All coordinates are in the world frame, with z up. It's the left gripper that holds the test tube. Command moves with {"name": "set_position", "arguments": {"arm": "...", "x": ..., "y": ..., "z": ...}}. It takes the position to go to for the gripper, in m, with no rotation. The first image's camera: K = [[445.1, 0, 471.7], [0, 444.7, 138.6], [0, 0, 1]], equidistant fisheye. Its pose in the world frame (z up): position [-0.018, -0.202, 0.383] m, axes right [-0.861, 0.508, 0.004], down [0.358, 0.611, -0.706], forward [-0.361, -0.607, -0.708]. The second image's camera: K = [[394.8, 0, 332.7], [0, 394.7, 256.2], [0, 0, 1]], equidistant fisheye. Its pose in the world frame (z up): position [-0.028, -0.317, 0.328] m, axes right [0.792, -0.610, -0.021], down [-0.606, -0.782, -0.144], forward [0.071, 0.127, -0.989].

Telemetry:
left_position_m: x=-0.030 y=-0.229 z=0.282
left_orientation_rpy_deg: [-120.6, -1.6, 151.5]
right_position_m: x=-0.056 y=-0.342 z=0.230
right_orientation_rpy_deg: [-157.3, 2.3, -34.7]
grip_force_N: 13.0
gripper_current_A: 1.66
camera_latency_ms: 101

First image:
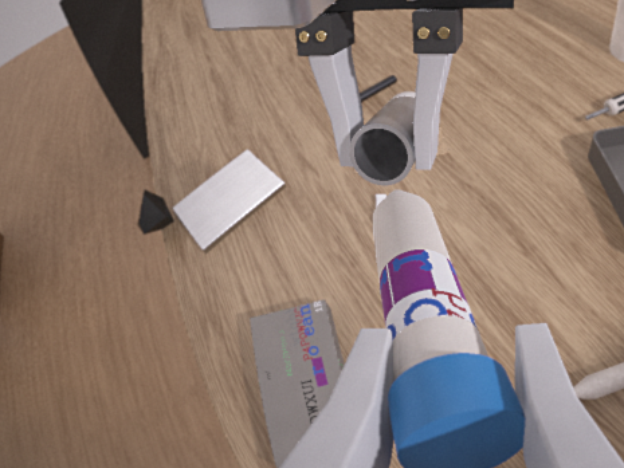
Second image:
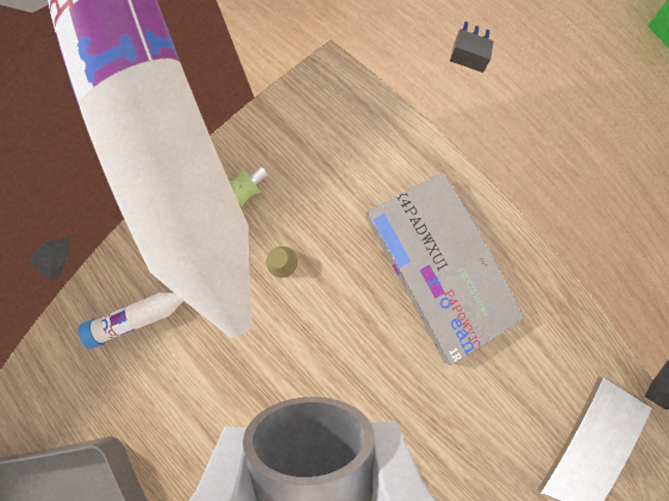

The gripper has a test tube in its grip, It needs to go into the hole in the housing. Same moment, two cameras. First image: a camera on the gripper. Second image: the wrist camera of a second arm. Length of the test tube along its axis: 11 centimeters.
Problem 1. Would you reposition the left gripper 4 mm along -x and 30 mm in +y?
{"name": "set_position", "arguments": {"arm": "left", "x": -0.034, "y": -0.199, "z": 0.282}}
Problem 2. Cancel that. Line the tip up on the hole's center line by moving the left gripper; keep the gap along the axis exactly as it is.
{"name": "set_position", "arguments": {"arm": "left", "x": -0.021, "y": -0.239, "z": 0.288}}
